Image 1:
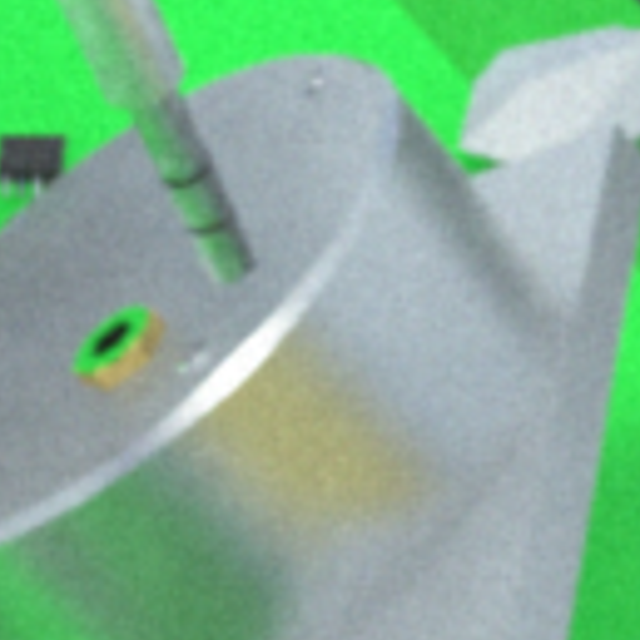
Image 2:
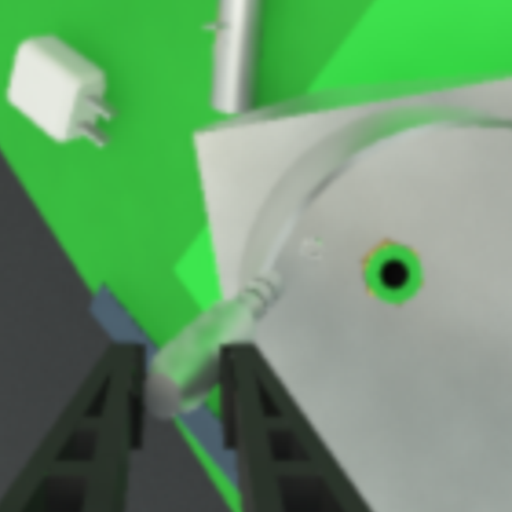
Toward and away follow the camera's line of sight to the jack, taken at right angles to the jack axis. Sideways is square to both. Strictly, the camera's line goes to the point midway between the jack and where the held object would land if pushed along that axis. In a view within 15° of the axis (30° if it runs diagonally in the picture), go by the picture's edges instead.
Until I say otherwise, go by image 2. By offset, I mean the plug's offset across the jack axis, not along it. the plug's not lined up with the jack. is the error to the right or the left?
to the left
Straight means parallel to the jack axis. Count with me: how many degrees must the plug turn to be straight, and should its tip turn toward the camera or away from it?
12 degrees, toward the camera.
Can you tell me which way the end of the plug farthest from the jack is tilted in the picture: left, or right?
Left
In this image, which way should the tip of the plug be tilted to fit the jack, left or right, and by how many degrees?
Left, 17 degrees
